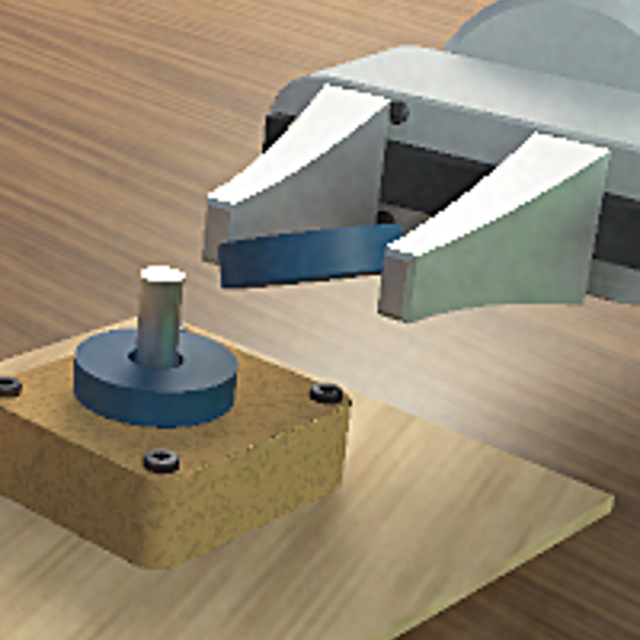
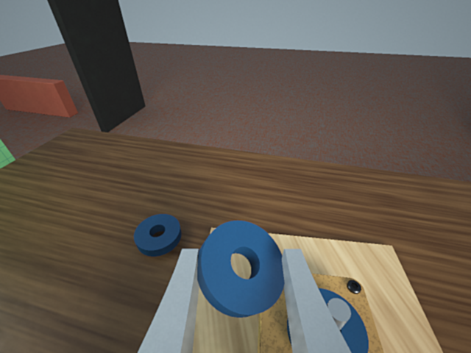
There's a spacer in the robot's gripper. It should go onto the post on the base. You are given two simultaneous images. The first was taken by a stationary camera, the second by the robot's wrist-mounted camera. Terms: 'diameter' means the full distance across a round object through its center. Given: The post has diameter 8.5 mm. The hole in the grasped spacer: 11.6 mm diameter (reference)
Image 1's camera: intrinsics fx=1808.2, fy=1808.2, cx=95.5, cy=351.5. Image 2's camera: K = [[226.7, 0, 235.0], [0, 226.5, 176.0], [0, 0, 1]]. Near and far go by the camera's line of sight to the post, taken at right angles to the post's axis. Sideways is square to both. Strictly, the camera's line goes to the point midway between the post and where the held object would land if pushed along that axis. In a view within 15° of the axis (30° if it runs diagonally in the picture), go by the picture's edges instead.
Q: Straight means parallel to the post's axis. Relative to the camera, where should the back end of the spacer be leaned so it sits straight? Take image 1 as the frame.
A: Toward the camera

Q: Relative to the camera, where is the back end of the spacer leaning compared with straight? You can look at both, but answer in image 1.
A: Away from the camera

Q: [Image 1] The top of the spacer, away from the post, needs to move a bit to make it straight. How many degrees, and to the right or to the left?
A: 11° to the right

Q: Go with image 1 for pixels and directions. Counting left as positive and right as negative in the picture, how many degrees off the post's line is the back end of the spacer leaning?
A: 11°

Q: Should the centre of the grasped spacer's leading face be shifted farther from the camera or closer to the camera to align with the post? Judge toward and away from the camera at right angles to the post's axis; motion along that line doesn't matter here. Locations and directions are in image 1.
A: farther

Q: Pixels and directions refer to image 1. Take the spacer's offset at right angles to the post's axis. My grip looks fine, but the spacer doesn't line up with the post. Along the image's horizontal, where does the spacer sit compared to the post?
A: To the right of it.

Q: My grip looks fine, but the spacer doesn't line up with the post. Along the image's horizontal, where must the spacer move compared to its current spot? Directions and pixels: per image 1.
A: To the left of it.
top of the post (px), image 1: [162, 274]
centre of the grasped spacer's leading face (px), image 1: [313, 280]
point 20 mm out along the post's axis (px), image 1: [169, 178]
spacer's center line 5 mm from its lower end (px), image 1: [310, 252]
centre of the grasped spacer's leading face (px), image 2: [237, 268]
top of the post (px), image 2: [339, 309]
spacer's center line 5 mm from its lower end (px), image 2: [242, 264]
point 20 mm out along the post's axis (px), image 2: [356, 285]
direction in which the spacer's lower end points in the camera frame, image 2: [-0.36, 0.57, 0.74]
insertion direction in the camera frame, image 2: [0.00, 0.78, 0.63]
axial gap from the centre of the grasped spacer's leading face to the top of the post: 12 mm
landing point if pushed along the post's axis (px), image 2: [237, 283]
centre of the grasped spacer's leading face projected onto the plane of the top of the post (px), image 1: [306, 343]

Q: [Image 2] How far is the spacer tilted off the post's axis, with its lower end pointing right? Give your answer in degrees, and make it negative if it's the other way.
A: -25

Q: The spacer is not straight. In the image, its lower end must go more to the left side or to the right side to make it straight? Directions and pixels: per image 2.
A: right

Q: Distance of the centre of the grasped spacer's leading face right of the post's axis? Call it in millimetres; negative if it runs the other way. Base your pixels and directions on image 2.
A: -40
